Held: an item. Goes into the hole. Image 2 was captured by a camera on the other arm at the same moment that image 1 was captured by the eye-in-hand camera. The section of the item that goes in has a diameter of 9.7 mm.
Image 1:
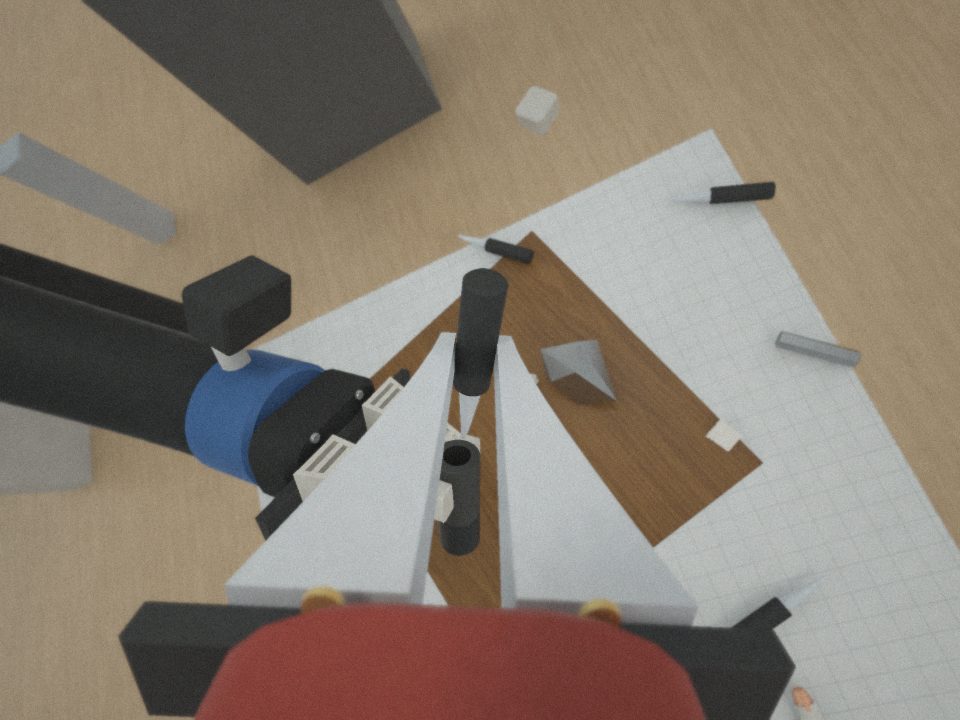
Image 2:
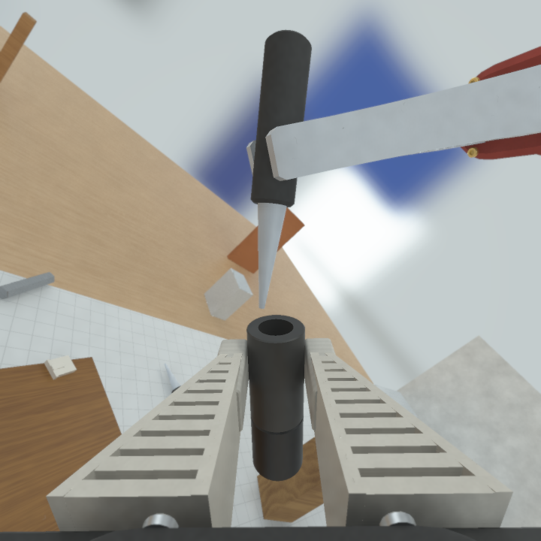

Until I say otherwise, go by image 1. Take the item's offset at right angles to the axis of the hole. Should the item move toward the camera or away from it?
toward

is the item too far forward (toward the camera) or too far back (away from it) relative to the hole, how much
too far back, 3.8 mm

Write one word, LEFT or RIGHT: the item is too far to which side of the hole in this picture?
RIGHT

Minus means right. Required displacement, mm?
3.1 mm

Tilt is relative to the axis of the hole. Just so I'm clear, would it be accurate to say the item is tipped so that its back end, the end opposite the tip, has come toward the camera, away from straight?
Yes

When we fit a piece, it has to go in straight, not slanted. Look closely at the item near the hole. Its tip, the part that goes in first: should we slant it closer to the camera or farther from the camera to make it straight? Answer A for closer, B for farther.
A
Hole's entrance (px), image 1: [457, 455]
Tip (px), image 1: [463, 437]
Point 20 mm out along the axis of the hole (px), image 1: [455, 421]
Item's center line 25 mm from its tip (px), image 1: [468, 401]
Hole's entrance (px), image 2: [275, 326]
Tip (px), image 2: [261, 308]
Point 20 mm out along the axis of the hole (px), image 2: [275, 272]
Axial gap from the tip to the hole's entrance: 6.8 mm
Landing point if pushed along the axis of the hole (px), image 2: [262, 325]
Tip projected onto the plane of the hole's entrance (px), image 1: [463, 448]

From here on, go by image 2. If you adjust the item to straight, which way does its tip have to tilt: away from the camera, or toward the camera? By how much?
Away from the camera, 9 degrees

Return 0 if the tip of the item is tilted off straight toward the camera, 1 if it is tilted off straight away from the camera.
0

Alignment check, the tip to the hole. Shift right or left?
Right
